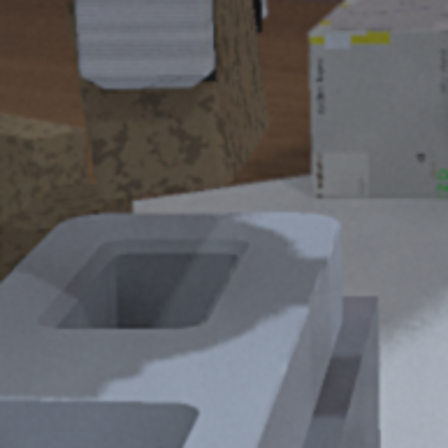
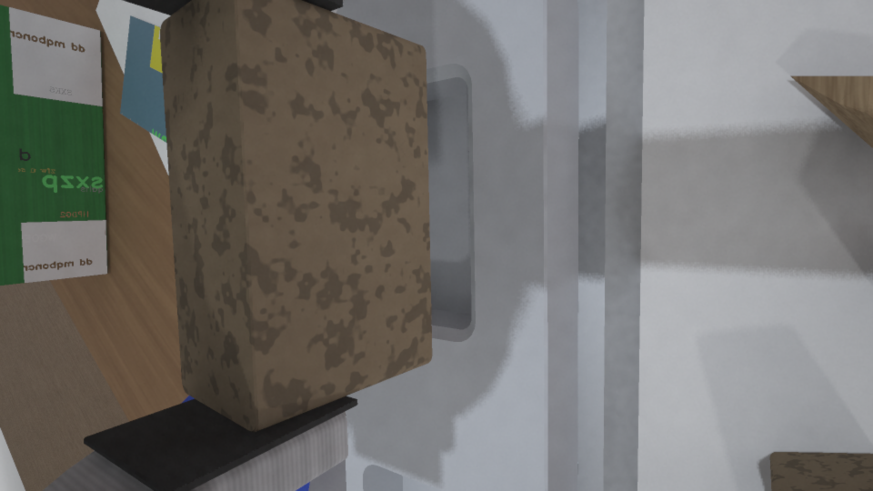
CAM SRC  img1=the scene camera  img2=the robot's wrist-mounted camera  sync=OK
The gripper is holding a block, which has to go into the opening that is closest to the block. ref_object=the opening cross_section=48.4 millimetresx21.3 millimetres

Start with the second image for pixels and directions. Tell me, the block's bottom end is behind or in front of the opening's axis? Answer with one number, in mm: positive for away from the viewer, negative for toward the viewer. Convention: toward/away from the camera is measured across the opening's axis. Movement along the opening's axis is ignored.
-7.2
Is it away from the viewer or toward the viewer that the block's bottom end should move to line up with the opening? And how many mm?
away, 7.2 mm
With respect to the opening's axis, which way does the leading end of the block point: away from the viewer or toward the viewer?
toward
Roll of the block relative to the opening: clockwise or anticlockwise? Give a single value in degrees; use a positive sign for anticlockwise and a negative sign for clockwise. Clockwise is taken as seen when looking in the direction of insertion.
0
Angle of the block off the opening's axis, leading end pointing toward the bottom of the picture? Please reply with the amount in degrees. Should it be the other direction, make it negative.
0
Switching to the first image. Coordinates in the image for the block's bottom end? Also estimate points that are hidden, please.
(189, 161)
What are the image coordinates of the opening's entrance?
(150, 280)
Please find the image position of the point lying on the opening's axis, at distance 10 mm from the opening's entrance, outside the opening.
(146, 217)
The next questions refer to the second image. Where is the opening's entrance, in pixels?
(418, 207)
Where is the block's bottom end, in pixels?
(384, 209)
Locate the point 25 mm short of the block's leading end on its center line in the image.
(227, 212)
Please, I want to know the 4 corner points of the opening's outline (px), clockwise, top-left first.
(374, 91), (462, 72), (466, 333), (381, 320)
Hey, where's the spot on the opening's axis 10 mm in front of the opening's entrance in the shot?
(385, 207)
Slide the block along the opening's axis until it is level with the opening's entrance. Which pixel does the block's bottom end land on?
(449, 207)
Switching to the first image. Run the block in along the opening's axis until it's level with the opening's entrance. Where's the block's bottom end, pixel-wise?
(195, 280)
